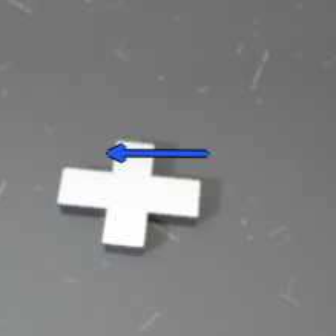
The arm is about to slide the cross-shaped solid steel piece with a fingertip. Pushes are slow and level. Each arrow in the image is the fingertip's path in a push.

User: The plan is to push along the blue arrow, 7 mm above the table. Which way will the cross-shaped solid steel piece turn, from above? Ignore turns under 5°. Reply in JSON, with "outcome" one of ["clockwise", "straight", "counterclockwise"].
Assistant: {"outcome": "counterclockwise"}
